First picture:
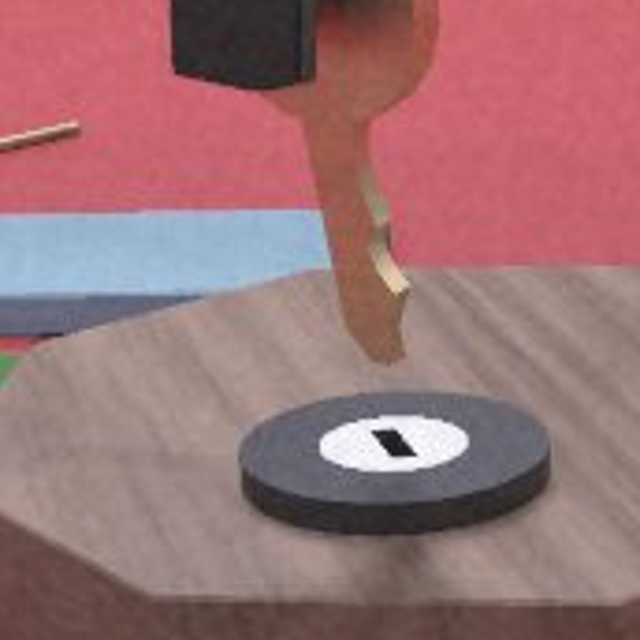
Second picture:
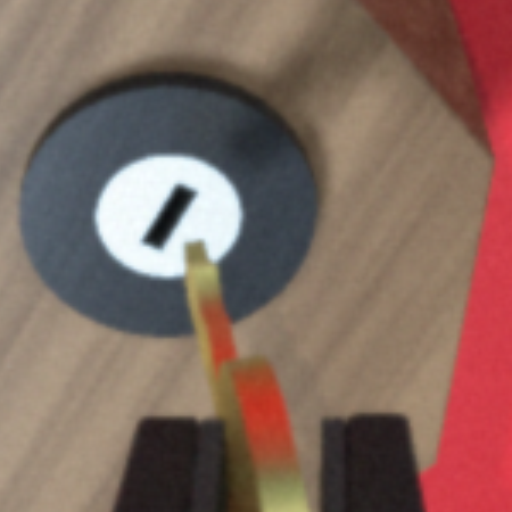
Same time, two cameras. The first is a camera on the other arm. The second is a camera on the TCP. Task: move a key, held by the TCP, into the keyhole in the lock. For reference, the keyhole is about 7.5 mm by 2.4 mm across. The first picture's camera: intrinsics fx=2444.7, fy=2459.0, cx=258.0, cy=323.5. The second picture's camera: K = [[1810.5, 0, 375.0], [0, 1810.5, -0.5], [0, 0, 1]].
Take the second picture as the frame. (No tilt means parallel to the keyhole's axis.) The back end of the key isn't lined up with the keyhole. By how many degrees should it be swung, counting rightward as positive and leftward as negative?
-8°
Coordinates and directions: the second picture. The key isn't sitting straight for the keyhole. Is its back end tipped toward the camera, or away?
Away
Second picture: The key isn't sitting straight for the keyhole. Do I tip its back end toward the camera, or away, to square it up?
Toward
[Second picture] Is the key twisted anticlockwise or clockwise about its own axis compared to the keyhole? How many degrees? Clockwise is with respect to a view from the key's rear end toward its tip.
Anticlockwise, 31°
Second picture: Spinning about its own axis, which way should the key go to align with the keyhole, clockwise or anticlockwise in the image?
It should go clockwise.
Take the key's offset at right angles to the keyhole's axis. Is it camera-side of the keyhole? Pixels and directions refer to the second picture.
Yes.
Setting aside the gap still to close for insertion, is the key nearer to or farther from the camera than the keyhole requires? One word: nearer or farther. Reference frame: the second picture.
nearer
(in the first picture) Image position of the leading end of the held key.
(389, 360)
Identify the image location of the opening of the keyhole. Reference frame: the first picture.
(393, 443)
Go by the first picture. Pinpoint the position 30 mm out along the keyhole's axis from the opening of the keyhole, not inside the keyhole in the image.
(377, 110)
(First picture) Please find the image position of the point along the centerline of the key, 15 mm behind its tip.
(355, 196)
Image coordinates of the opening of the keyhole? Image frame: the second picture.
(169, 216)
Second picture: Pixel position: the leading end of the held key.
(193, 250)
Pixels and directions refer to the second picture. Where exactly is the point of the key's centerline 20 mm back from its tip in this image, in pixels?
(232, 403)
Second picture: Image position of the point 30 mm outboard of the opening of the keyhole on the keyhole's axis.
(166, 428)
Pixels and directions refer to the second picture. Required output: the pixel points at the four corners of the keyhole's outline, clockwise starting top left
(176, 181), (199, 191), (161, 252), (138, 242)
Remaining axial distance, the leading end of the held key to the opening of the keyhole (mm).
8.9 mm
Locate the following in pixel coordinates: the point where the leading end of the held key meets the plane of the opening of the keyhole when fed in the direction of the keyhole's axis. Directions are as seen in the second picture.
(193, 195)
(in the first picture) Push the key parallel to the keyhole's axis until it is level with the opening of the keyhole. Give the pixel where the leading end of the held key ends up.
(393, 456)
